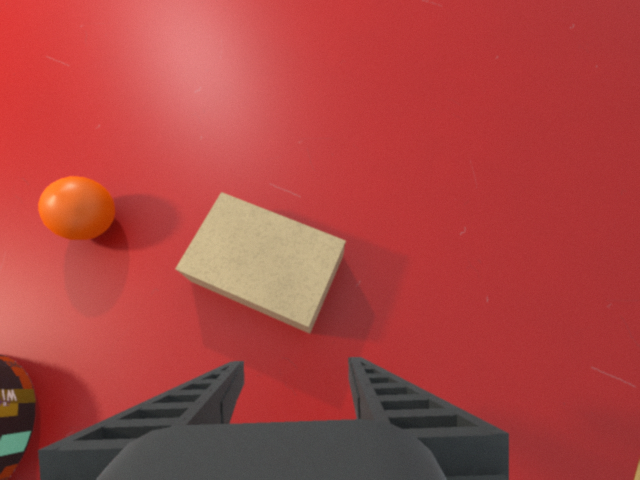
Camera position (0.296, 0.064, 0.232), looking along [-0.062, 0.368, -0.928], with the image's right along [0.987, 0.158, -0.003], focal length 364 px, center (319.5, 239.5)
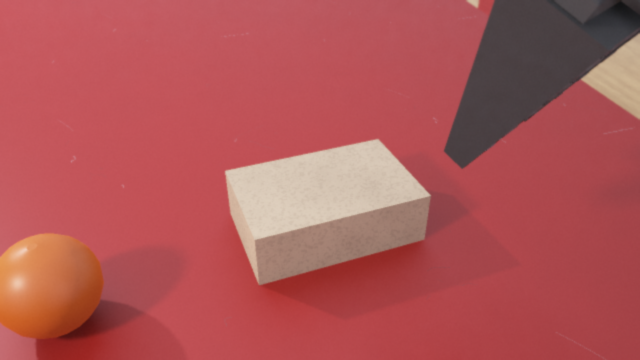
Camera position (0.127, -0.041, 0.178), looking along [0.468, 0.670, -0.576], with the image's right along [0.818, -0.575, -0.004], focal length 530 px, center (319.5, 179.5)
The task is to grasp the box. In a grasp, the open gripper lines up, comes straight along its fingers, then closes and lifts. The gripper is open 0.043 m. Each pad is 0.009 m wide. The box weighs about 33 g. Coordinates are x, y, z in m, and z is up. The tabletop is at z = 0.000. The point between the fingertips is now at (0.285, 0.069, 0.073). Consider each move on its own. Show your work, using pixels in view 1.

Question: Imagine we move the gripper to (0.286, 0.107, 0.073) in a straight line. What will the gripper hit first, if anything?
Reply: Path of the gripper's tip: (296, 370) to (313, 282)
Height above the table: 0.073 m to 0.073 m
Nothing is in the way.
Answer: Nothing

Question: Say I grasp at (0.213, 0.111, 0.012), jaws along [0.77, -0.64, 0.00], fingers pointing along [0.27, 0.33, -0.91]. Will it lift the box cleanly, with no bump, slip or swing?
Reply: Open fingertips: (182, 259) and (221, 309)
Their height above the table: 0.012 m
Way in: clear.
The fingers overlap it by 0.016 m from their tips.
They meet a corner or a slope.
That's too steep for friction to hold.
Answer: No.
